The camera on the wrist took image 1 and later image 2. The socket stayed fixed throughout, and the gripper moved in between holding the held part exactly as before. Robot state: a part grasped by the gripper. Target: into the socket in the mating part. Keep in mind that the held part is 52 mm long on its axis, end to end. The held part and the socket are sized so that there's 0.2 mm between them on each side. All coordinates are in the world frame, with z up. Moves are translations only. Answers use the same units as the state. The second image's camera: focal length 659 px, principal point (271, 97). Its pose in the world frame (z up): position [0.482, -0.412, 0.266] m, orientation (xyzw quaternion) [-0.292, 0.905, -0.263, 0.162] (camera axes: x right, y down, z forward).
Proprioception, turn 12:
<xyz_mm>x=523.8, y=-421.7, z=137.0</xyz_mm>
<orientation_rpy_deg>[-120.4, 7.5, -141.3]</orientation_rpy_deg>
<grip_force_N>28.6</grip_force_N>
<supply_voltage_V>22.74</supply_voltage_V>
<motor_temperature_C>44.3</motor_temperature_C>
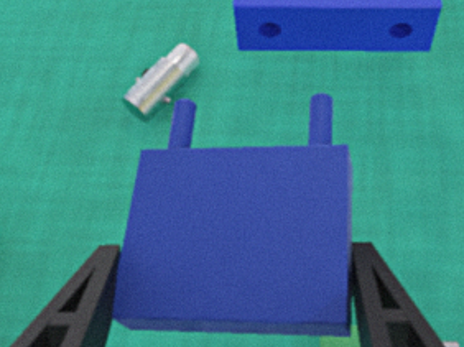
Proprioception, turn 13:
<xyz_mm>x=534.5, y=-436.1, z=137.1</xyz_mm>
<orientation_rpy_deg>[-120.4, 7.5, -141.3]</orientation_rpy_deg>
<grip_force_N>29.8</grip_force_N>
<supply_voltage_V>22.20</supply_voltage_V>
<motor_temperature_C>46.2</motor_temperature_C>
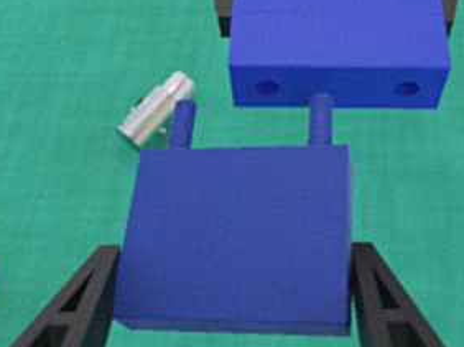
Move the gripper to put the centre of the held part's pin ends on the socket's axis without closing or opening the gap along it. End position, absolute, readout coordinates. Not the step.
x=518.6, y=-447.9, z=136.1
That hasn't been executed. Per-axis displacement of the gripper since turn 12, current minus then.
x=10.7, y=-14.4, z=0.1
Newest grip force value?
29.8 N
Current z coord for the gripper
137.1
